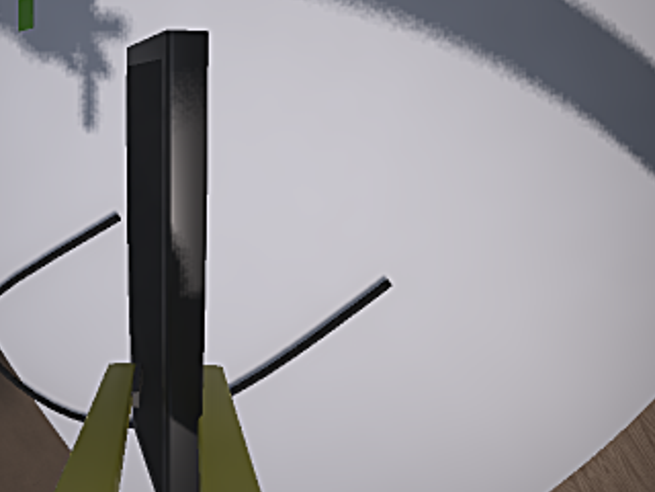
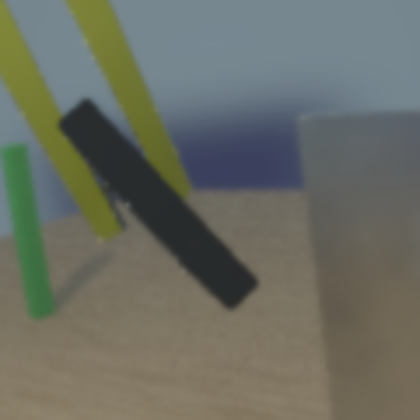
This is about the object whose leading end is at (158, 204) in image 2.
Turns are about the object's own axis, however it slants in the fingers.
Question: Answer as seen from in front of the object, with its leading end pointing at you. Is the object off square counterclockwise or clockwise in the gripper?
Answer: Counterclockwise

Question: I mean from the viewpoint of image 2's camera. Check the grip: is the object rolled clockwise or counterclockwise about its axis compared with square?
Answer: Counterclockwise

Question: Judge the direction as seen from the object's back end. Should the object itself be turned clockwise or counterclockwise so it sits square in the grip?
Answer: Counterclockwise

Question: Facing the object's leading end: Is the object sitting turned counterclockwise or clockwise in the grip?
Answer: Counterclockwise

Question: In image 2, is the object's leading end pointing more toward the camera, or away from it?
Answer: Toward
